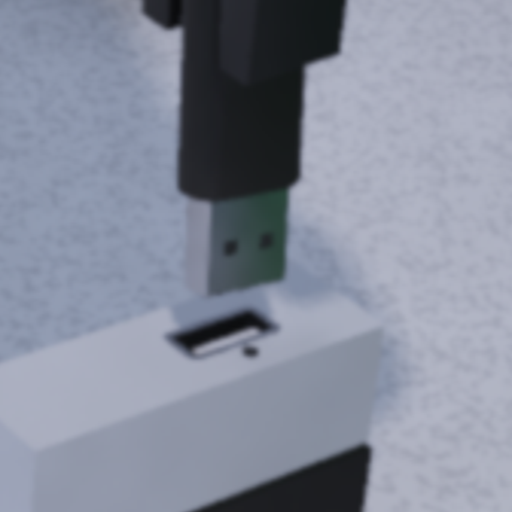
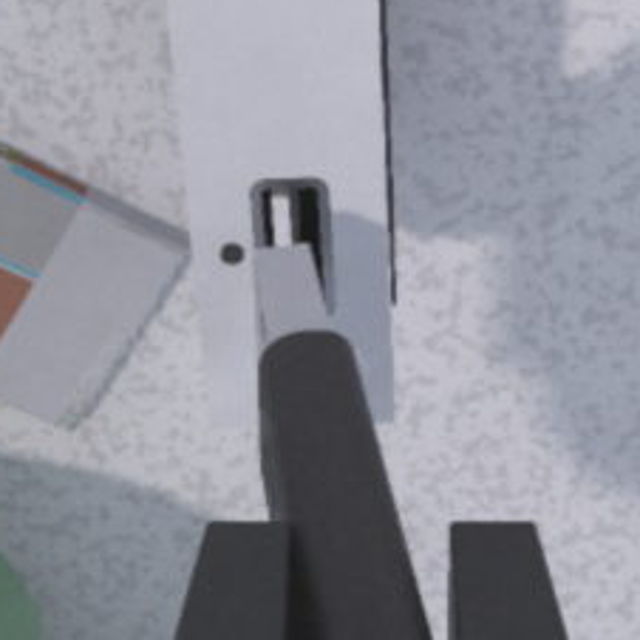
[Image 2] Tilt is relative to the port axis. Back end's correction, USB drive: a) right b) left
b

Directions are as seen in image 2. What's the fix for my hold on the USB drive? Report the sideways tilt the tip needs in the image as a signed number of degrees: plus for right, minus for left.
11°

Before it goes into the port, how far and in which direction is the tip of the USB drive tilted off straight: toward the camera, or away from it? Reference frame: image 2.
3° toward the camera

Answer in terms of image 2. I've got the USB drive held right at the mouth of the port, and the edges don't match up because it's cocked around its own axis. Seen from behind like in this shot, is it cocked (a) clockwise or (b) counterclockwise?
a
